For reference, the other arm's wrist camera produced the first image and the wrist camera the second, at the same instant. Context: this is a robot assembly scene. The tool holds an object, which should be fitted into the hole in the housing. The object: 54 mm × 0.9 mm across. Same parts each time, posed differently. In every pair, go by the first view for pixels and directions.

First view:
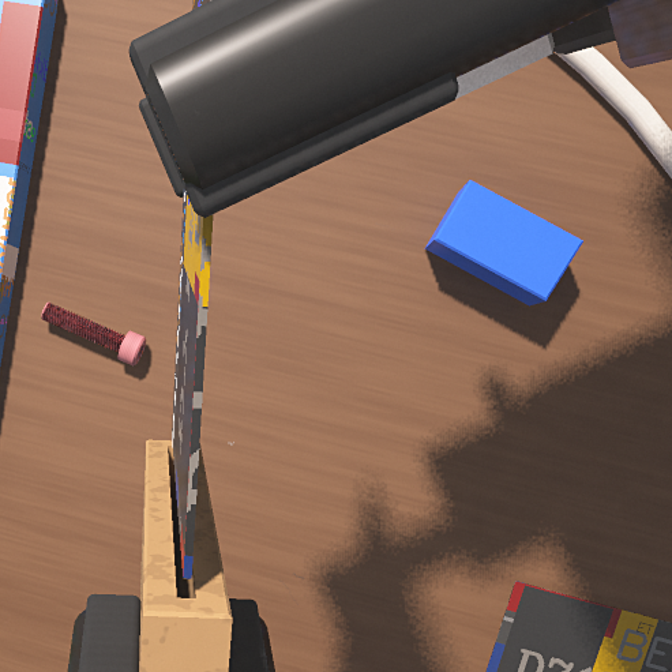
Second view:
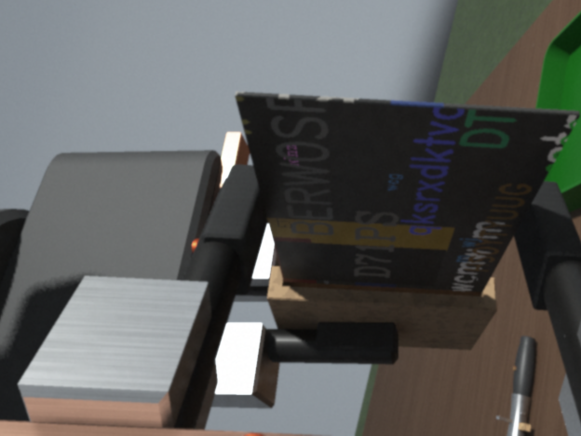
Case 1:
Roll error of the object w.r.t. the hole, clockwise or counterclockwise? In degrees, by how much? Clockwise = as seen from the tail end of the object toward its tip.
0 degrees
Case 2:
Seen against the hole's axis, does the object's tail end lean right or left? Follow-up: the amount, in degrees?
0 degrees
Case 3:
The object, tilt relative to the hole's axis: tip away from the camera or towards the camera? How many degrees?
0 degrees
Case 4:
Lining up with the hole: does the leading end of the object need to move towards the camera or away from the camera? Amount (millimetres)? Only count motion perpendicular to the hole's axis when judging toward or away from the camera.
0.0 mm
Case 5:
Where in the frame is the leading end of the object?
[179, 492]
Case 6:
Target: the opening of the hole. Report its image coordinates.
[178, 505]
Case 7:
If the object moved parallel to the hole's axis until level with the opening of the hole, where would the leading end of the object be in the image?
[178, 505]

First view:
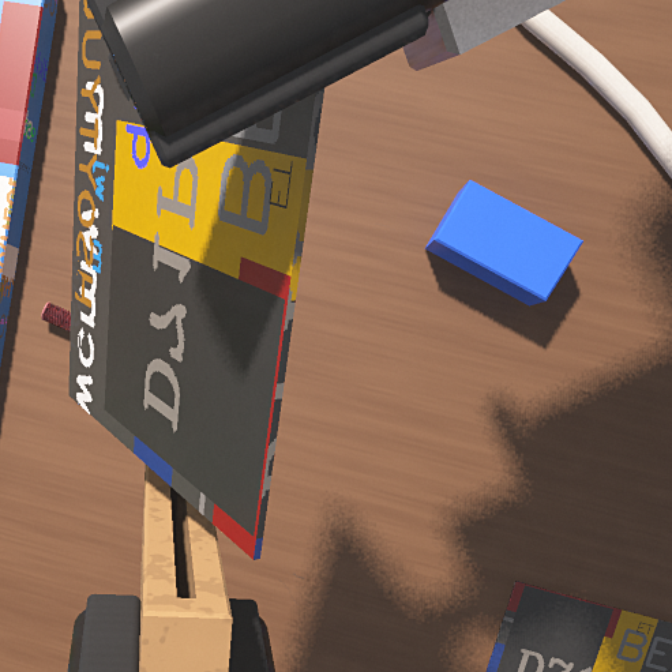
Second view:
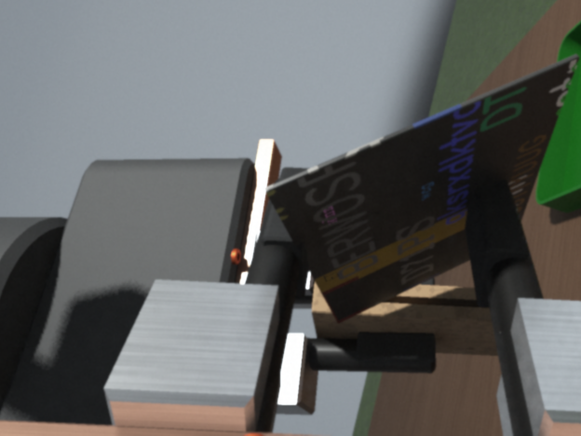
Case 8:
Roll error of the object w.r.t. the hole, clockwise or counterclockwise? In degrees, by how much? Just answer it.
counterclockwise, 27 degrees
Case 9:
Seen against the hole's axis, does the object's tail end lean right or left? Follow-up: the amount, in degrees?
right, 2 degrees
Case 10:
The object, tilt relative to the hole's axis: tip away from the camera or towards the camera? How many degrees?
away, 6 degrees
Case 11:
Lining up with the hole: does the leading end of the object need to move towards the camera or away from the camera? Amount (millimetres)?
towards, 0.1 mm
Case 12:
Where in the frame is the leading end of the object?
[147, 463]
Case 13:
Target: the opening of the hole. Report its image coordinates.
[178, 505]
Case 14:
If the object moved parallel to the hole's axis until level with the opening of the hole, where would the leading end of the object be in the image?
[145, 503]
